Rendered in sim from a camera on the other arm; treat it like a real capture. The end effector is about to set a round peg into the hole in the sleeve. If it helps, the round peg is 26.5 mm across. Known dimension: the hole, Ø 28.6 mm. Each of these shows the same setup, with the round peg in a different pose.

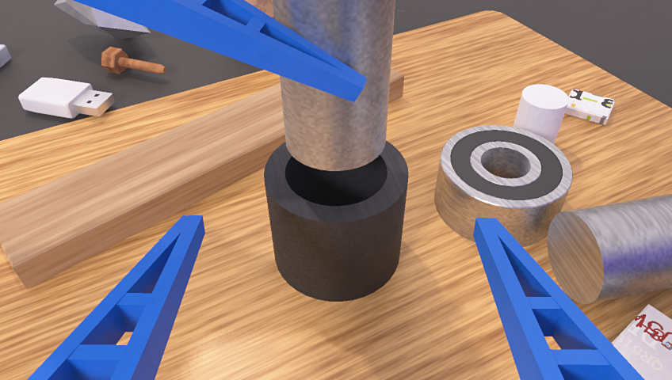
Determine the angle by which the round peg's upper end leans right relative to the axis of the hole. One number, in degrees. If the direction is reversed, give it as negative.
0

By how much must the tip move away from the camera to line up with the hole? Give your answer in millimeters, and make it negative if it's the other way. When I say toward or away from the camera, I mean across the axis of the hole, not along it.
0

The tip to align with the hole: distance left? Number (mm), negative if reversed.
0

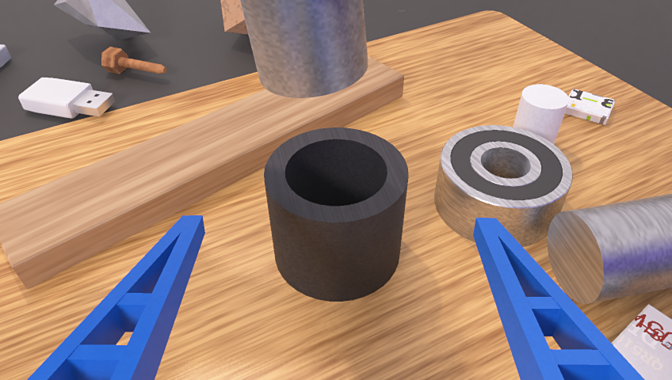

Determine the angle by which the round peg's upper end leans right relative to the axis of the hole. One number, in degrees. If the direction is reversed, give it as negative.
-6

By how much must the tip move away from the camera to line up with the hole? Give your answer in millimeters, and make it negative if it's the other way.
-2

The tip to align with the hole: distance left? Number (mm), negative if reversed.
-5

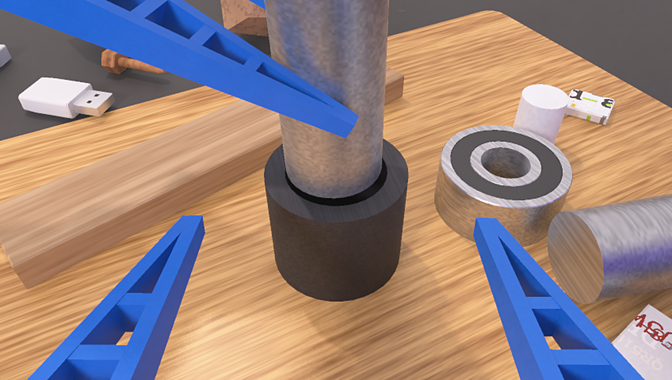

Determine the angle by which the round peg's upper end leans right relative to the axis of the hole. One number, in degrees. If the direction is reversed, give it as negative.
-1

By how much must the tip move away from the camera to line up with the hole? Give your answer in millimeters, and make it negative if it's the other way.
0

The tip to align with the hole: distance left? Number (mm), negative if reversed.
-1

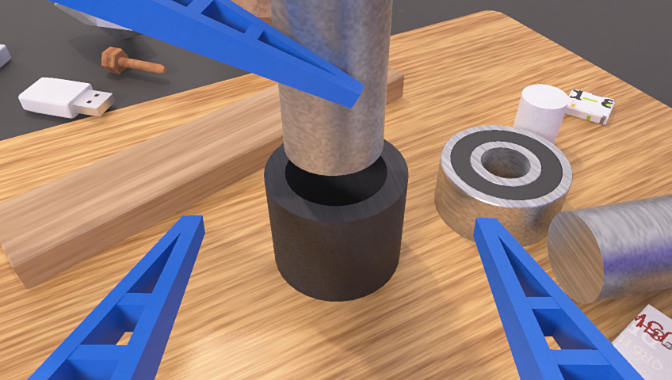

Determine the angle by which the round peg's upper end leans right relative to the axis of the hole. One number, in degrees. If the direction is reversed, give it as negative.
0

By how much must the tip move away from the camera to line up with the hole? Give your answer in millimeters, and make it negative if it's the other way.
0

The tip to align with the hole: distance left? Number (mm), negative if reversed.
-1
